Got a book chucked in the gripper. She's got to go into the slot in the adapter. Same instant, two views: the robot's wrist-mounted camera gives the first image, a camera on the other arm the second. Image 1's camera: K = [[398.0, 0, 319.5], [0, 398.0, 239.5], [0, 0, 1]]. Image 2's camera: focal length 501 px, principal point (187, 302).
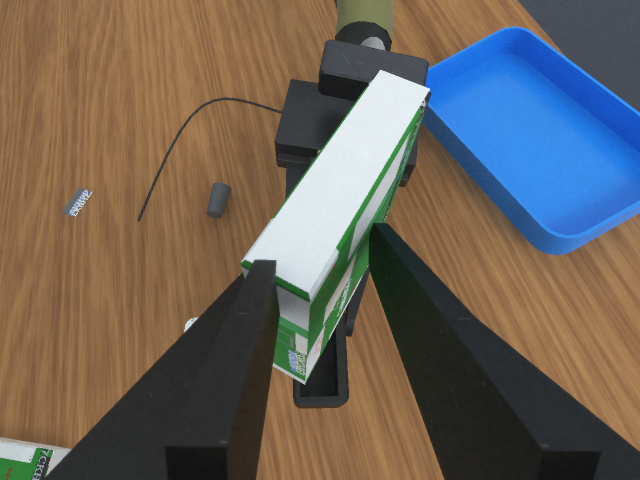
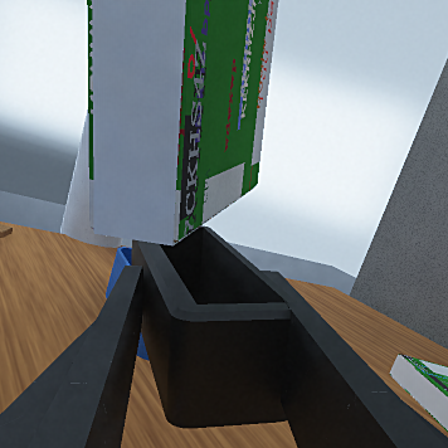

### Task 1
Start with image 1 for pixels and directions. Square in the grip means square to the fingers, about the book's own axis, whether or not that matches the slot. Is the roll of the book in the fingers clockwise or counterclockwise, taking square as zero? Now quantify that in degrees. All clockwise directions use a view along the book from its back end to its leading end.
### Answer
27.8° clockwise
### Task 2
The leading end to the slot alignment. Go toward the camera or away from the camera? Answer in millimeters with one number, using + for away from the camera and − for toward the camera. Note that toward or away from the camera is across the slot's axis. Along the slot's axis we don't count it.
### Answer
-3.7
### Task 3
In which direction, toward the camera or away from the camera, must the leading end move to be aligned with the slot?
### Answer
Toward
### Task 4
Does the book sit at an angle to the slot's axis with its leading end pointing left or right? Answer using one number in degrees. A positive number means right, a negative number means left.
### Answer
0.7
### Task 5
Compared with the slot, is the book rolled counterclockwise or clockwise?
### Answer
Clockwise
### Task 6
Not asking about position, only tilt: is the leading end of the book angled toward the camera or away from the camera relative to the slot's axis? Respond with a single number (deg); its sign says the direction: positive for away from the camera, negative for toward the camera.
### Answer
-2.6
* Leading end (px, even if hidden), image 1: (325, 308)
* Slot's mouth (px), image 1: (317, 321)
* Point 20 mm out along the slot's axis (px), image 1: (319, 311)
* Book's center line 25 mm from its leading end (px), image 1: (328, 291)
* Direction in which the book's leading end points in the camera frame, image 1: [-0.04, 0.48, 0.88]
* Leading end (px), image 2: (193, 205)
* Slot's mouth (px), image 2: (201, 255)
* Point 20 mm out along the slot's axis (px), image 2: (205, 184)
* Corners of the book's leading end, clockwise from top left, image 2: (95, 233), (204, 182), (253, 188), (173, 245)
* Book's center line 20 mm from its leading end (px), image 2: (198, 128)
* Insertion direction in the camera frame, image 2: [-0.05, 0.94, 0.34]
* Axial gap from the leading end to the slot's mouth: 14.8 mm
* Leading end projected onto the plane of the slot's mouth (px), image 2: (190, 258)
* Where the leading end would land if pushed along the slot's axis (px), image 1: (324, 315)
